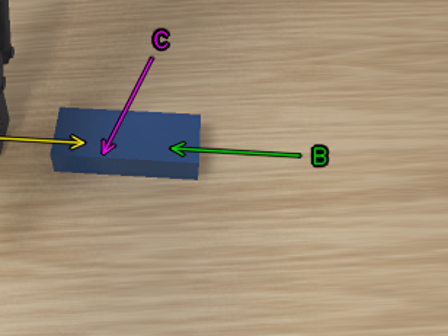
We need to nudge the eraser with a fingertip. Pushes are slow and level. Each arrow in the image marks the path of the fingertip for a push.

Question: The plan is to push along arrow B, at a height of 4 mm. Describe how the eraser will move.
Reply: It slides along with almost no turn.
